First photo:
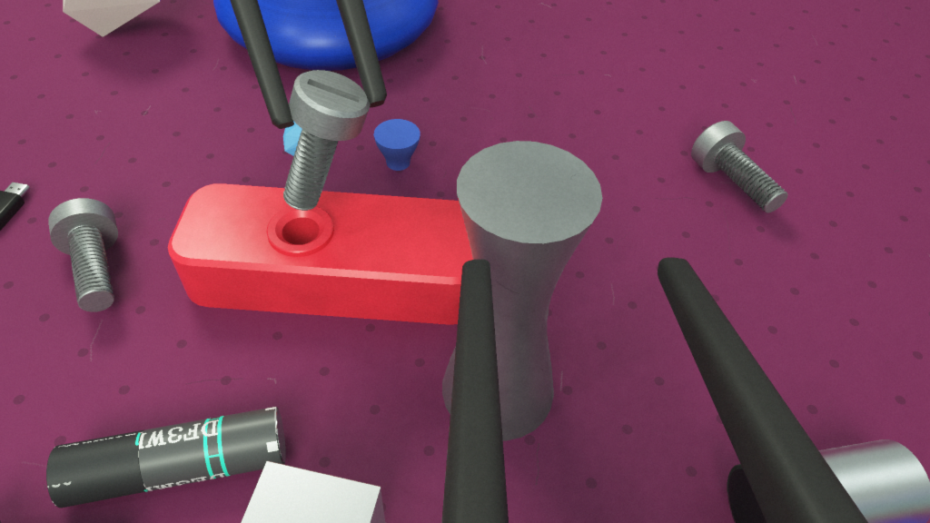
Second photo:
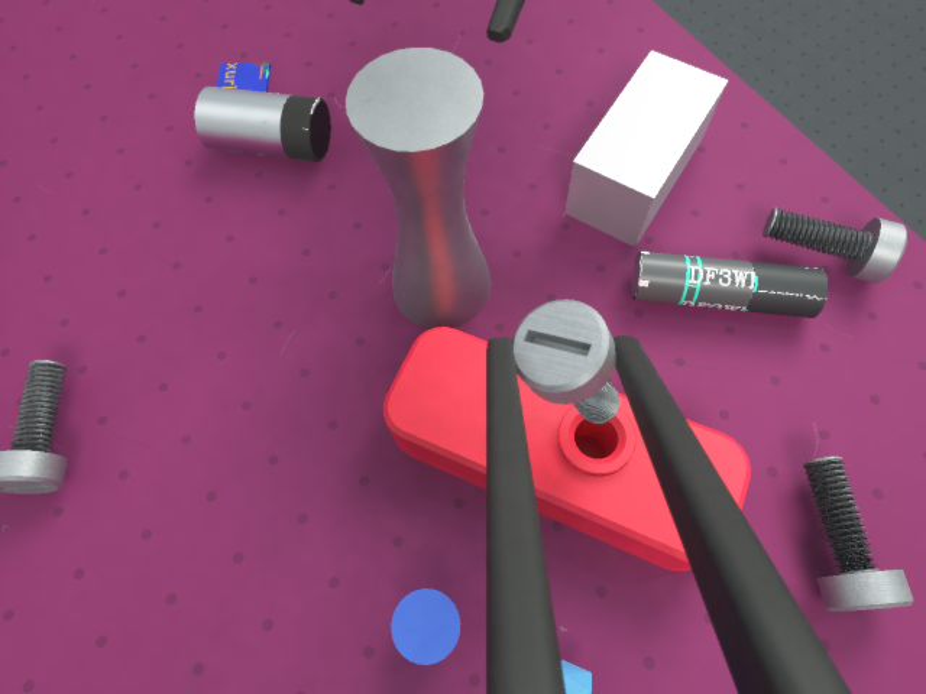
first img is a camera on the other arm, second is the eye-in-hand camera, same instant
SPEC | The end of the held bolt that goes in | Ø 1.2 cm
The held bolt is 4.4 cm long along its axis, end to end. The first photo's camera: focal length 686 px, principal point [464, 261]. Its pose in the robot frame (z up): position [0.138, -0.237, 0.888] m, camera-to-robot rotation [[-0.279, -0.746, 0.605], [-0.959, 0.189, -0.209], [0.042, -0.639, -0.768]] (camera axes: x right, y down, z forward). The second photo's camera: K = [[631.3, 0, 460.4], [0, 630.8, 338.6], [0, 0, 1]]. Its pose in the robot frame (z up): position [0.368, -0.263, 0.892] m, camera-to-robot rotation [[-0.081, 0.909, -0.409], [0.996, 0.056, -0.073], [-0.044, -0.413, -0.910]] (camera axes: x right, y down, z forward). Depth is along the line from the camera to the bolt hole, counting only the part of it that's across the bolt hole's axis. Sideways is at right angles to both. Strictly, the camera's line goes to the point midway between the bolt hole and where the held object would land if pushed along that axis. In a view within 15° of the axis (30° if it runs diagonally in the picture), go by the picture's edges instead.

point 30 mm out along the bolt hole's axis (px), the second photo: [614, 404]
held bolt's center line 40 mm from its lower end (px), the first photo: [330, 101]
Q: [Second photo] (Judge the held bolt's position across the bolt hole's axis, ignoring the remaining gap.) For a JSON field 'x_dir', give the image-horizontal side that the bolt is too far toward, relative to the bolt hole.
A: left
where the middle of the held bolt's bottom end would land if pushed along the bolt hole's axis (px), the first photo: [307, 234]
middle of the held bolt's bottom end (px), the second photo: [599, 403]
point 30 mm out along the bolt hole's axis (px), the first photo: [286, 164]
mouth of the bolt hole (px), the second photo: [597, 435]
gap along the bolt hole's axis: 18 mm
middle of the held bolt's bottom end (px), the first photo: [300, 199]
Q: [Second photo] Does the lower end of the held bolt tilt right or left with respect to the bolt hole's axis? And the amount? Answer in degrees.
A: right, 18°
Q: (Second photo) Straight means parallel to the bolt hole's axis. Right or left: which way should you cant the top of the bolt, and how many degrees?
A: Right, 18 degrees
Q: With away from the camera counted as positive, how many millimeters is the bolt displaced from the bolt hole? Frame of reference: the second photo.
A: 3 mm
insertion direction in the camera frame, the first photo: [-0.04, 0.64, 0.77]
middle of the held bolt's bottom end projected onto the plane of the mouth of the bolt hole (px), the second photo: [590, 422]
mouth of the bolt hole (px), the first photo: [299, 227]
